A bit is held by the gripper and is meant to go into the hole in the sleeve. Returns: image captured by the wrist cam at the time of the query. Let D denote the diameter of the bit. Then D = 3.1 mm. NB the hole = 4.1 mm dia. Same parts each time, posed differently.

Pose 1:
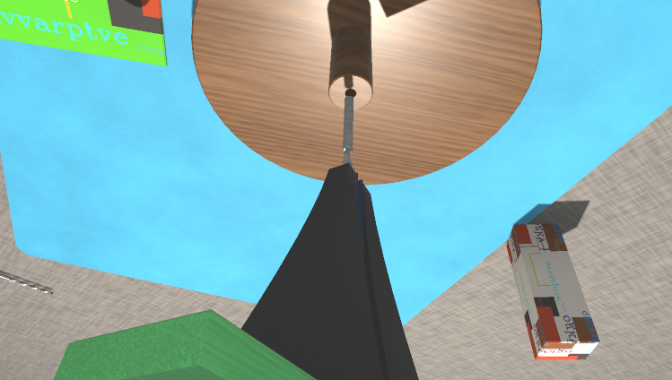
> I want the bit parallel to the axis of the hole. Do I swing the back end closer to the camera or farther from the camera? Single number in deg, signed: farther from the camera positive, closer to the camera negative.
0.6
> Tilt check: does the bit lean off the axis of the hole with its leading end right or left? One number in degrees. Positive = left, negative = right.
-0.2
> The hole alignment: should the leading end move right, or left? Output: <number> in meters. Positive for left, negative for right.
-0.0005
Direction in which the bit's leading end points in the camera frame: [0.03, -0.73, 0.68]

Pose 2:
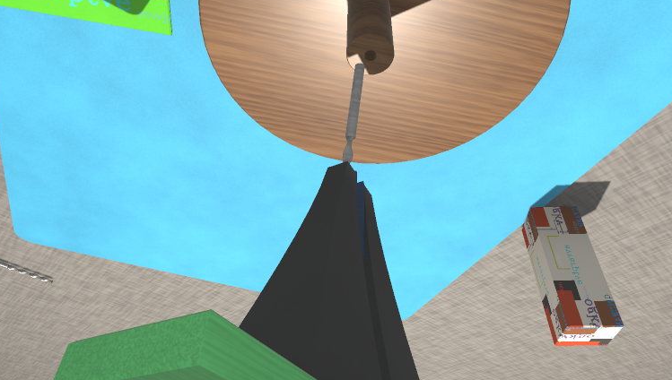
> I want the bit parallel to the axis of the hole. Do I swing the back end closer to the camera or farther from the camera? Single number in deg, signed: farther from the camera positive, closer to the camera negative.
-20.3
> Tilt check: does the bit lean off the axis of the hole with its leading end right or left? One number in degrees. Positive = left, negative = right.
-7.2
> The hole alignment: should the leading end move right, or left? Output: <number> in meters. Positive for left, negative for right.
-0.0034
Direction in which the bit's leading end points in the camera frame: [0.13, -0.92, 0.36]

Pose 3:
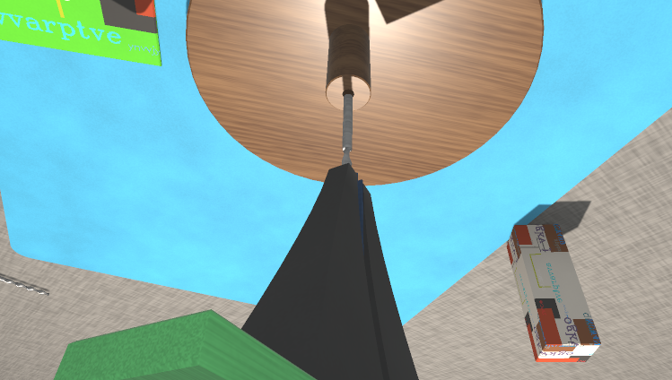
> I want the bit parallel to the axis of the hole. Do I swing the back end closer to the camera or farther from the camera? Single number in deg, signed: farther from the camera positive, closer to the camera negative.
0.0
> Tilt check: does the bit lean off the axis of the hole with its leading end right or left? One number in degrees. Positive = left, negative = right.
0.0
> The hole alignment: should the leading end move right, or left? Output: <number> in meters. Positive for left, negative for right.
0.0000
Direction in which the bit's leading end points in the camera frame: [0.02, -0.74, 0.67]

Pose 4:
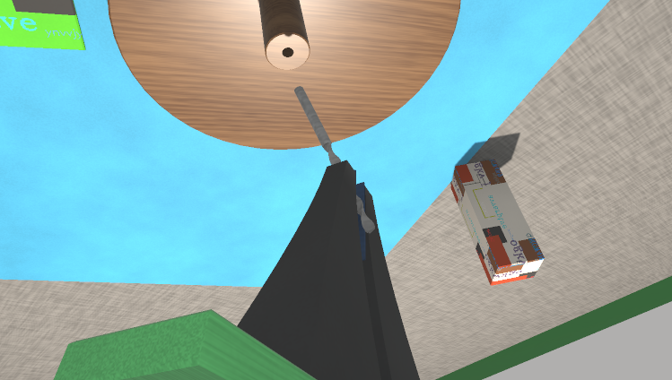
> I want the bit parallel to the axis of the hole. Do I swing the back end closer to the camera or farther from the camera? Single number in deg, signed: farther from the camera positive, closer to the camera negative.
-4.3
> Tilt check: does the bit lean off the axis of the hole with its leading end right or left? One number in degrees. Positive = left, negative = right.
12.4
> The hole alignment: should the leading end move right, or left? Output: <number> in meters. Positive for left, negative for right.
0.0014
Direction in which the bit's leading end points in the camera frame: [-0.39, -0.75, 0.53]

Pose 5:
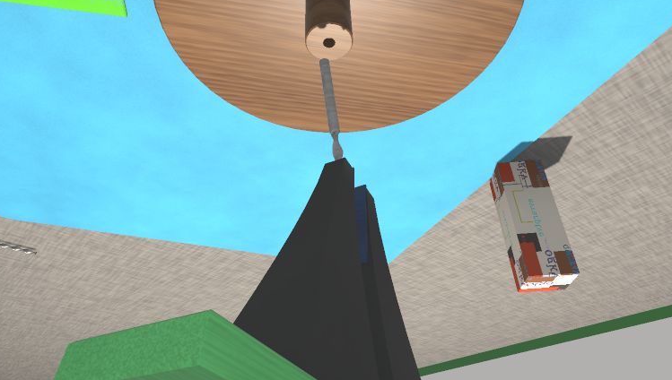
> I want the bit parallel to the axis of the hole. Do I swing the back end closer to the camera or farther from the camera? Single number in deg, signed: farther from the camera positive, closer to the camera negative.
-12.4
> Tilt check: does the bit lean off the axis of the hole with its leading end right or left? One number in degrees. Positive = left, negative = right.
5.7
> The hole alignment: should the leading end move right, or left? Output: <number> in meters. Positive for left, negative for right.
-0.0018
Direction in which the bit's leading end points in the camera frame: [-0.14, -0.92, 0.37]

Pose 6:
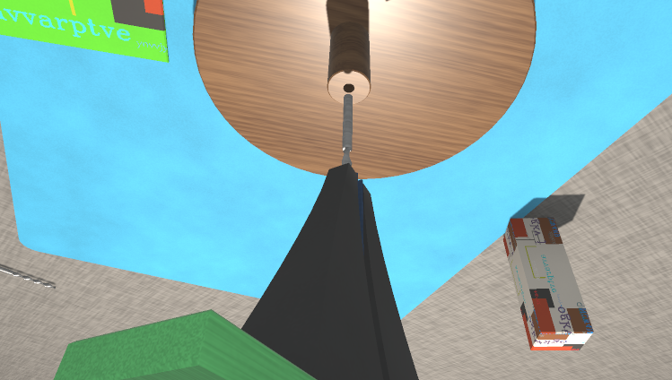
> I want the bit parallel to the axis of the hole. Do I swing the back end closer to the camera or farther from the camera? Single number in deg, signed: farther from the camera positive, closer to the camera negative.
0.0
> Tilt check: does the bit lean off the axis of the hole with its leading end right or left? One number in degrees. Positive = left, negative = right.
0.0
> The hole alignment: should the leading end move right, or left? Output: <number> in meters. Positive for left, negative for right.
-0.0002
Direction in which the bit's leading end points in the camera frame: [0.02, -0.74, 0.67]

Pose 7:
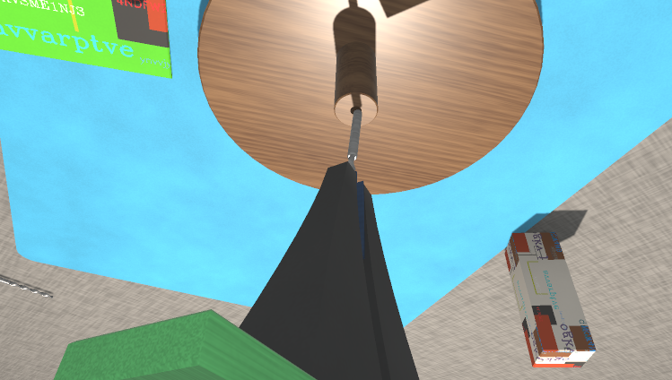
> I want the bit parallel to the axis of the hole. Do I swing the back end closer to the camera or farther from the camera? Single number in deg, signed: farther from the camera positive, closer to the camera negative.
8.1
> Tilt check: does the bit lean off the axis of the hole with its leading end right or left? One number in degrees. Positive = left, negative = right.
-4.0
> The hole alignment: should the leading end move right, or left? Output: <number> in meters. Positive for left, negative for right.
0.0007
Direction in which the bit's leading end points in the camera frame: [0.09, -0.64, 0.76]

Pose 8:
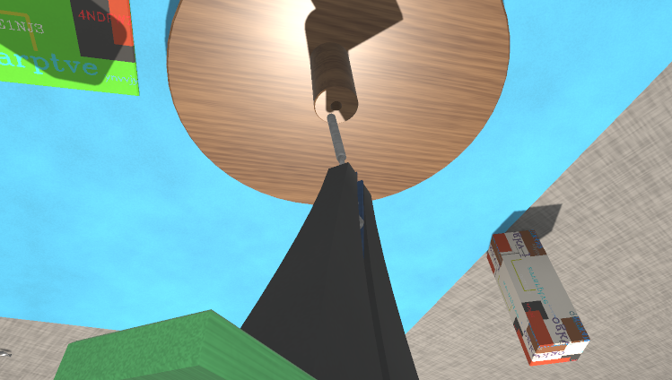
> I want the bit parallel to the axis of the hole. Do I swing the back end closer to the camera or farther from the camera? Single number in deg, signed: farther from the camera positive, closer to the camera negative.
5.6
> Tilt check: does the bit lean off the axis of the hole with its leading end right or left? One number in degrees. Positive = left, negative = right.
3.6
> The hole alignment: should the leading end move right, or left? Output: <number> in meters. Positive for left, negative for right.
-0.0024
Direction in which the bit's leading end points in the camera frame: [-0.15, -0.60, 0.79]
